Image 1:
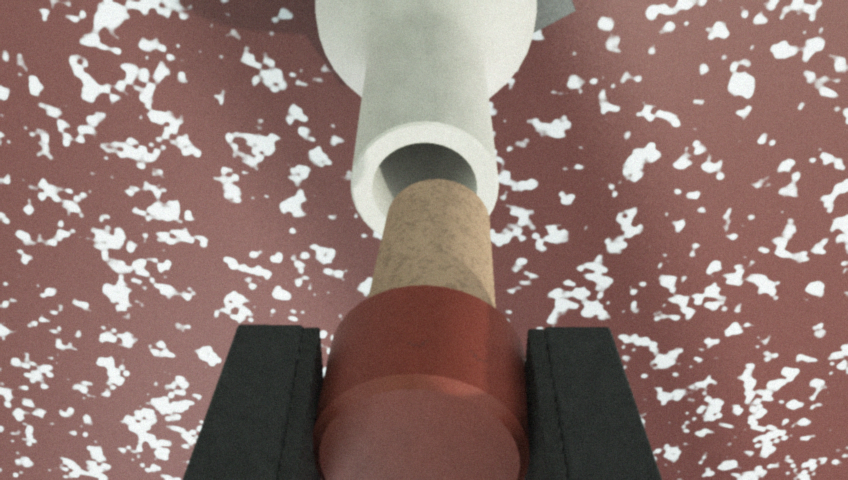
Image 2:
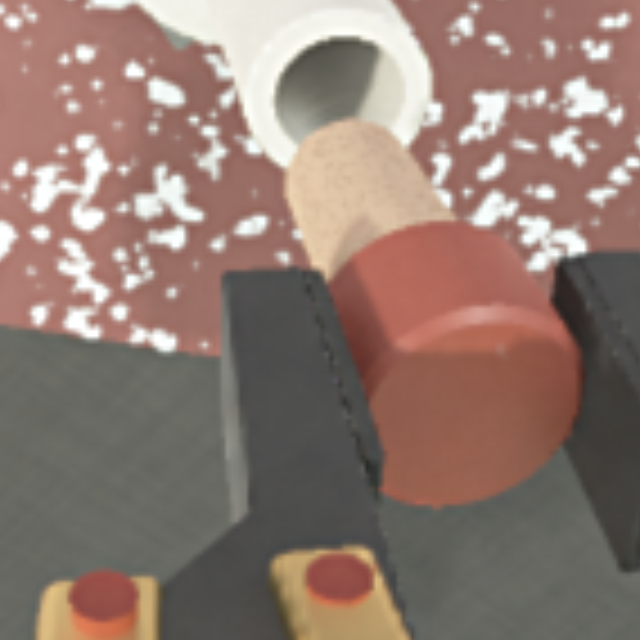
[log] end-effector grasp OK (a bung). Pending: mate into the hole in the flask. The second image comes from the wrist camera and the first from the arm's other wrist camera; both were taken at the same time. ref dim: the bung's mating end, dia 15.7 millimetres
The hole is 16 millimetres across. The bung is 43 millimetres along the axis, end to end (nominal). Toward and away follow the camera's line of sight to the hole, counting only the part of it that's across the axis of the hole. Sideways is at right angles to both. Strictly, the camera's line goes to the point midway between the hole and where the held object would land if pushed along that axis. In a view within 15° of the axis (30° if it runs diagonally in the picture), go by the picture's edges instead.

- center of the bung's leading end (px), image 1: [438, 223]
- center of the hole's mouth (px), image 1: [424, 188]
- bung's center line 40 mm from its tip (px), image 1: [420, 439]
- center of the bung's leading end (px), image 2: [347, 177]
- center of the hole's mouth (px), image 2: [340, 97]
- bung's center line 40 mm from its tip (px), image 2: [461, 396]
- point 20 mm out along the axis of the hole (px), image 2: [378, 178]
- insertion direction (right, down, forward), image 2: [-0.07, -0.63, 0.77]
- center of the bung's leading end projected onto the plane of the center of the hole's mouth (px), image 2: [323, 120]
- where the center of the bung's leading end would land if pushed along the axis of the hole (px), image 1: [437, 171]

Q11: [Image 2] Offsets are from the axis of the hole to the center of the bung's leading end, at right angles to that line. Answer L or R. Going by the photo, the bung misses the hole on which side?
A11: L

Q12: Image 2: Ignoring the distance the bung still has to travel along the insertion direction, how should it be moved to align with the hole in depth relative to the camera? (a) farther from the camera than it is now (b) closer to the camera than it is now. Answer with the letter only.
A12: b

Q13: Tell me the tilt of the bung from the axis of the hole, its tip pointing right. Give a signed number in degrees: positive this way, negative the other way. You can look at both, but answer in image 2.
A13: -3

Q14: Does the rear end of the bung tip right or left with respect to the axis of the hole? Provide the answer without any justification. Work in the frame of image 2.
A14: right

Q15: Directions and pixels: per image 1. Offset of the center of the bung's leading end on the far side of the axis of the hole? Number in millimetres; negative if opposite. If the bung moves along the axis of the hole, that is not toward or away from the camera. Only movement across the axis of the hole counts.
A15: -3.0

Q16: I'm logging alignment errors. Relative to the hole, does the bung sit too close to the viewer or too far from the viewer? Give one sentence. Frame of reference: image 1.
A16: It sits too close to the viewer.

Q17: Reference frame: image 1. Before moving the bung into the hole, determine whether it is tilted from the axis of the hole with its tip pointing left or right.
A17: right
